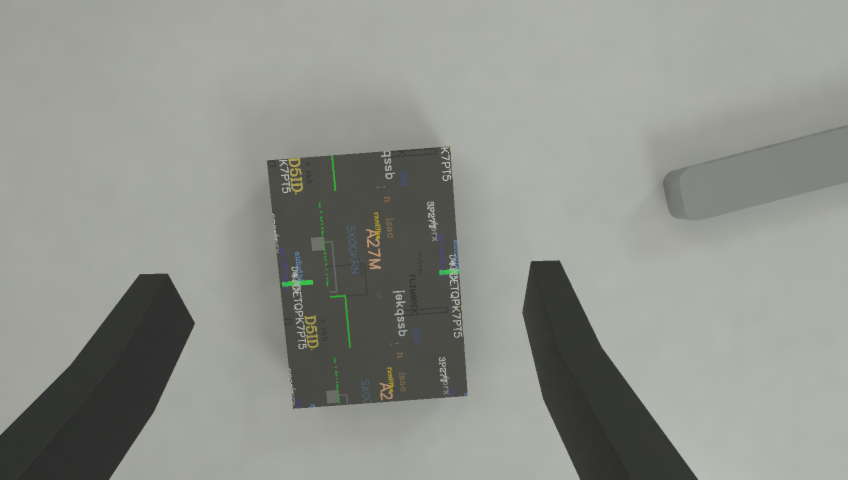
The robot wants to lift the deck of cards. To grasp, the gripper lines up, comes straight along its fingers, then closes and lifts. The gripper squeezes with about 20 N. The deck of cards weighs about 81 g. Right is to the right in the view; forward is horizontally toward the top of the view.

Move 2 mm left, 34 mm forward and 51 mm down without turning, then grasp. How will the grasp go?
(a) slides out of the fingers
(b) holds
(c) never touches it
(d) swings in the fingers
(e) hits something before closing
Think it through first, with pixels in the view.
Open fingertips: [250, 170] and [489, 162]
Their height above the table: 17 mm
Way in: clear.
The fingers overlap it by 7 mm from their tips.
Width at the pads: 63 mm
Once gripped, the pads press on it head-on.
Weight: about 81 g
Center of mass: [372, 276]
The pads can hold that.
Answer: b

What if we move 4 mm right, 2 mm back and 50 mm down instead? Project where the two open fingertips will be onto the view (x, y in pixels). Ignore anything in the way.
[269, 273] and [506, 266]

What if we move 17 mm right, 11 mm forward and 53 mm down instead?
[308, 237] and [542, 229]

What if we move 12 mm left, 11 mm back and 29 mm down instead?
[193, 313] and [463, 304]

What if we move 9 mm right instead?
[219, 300] and [563, 288]

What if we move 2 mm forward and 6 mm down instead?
[194, 289] and [521, 278]

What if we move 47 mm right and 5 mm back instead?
[378, 321] and [721, 310]

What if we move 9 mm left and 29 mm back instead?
[151, 416] and [487, 405]
